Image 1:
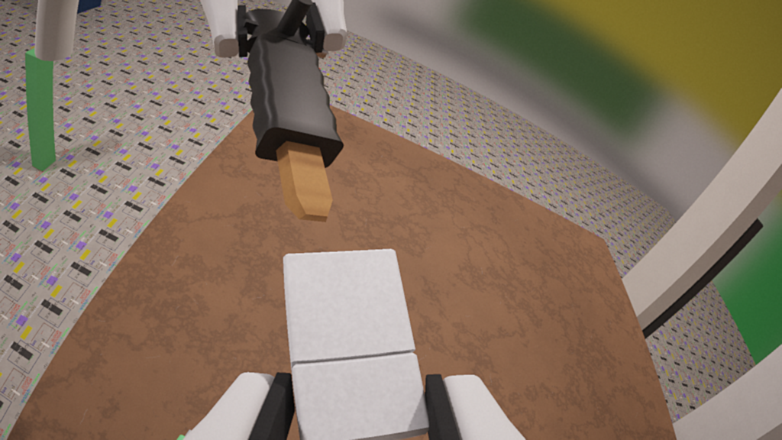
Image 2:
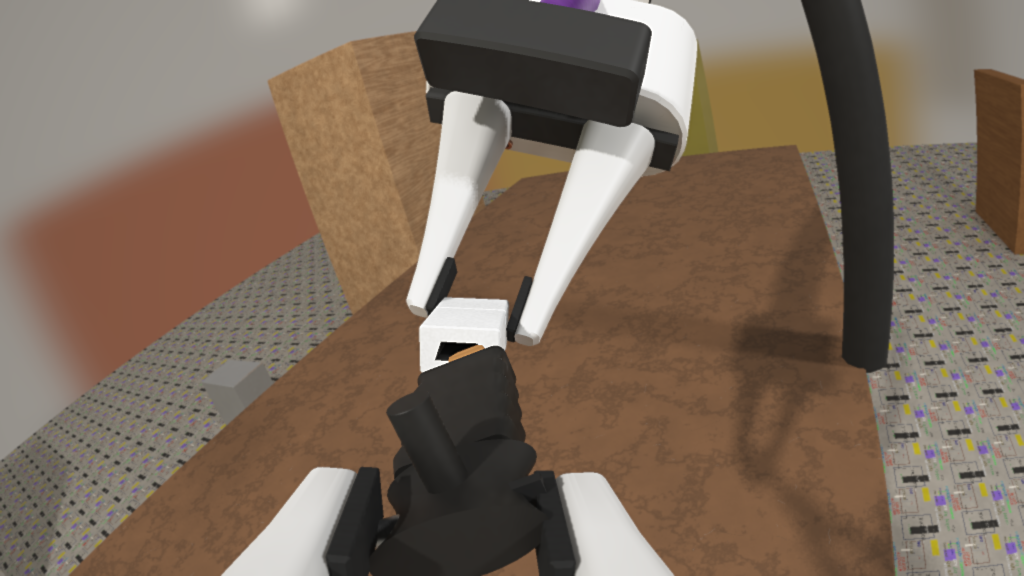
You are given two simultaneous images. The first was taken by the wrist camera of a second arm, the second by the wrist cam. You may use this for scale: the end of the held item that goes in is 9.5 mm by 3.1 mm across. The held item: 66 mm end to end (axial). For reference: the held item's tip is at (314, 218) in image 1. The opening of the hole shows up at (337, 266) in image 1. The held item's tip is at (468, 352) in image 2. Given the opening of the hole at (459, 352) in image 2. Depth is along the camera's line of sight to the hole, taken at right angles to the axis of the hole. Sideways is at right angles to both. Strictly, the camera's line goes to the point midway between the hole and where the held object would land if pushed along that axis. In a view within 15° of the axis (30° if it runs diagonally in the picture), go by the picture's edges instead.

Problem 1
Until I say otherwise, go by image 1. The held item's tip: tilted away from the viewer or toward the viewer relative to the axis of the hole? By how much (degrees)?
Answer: 1° away
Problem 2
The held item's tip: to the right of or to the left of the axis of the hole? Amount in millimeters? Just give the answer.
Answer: 3 mm left
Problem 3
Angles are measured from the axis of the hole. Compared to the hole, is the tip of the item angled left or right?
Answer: Right.
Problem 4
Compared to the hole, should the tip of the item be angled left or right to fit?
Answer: Left.
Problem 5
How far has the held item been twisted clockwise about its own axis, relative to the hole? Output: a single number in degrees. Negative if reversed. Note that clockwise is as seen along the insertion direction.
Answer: -23
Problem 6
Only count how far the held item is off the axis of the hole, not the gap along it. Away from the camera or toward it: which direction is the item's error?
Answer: Toward the camera.
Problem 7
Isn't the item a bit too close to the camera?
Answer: Yes
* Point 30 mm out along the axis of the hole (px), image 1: (323, 142)
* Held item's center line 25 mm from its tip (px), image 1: (294, 121)
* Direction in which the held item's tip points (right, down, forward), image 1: [0.28, 0.83, -0.48]
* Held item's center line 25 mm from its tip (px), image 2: (465, 397)
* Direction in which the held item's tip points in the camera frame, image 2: [-0.05, -0.20, 0.98]
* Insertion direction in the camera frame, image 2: [0.06, -0.20, 0.98]
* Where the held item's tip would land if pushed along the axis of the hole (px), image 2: (473, 340)
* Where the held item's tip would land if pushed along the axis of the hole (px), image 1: (318, 260)
